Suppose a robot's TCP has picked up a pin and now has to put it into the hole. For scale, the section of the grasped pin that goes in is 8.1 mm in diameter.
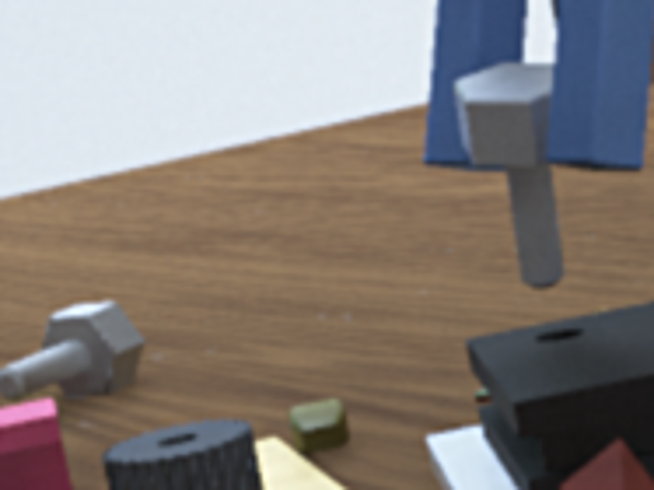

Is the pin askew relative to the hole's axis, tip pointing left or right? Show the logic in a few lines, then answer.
Tip at [543, 282]
30 mm back along its center line: [522, 126]
If it were straight, that would be at [515, 119]
The difference has a component of 6.4 px right
At about 5.65 px/mm, that's 6.4 / 5.65 = 1.1 mm
Its back end leans asin(1.1 / 30) = 2° that way, so its tip points left
Answer: Left
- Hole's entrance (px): [559, 335]
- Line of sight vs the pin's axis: 67°
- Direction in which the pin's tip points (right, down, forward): [0.08, 0.91, 0.41]
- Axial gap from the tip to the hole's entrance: 10.4 mm
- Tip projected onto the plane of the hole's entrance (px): [553, 337]
